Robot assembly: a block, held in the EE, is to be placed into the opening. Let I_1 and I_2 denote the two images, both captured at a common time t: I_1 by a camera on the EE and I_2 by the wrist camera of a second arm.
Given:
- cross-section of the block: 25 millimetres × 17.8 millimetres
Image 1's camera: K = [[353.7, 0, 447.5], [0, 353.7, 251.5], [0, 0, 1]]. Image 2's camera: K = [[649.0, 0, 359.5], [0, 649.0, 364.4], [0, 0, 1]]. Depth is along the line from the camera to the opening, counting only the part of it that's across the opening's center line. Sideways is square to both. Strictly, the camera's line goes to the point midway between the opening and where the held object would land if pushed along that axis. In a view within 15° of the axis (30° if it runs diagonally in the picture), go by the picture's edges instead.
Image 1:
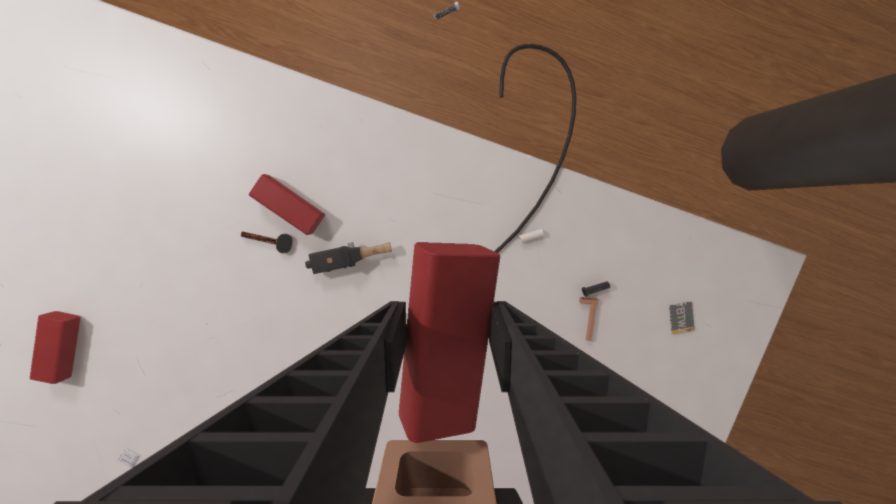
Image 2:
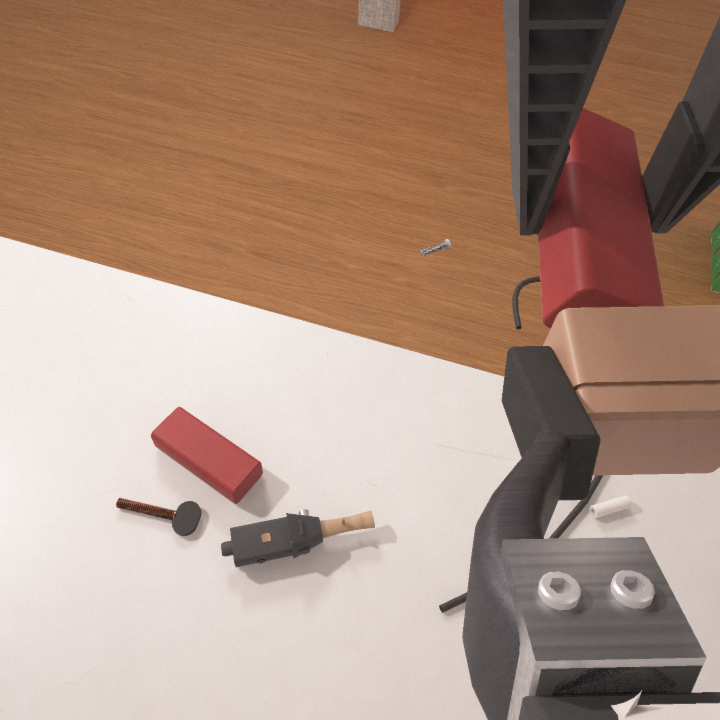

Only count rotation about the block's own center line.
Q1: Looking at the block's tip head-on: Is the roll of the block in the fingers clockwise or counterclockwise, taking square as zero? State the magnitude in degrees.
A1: clockwise, 22°
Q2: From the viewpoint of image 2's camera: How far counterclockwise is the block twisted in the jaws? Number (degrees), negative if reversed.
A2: -22
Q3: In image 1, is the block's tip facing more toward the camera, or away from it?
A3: away
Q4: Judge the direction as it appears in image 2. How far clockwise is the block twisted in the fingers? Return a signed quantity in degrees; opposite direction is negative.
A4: 22
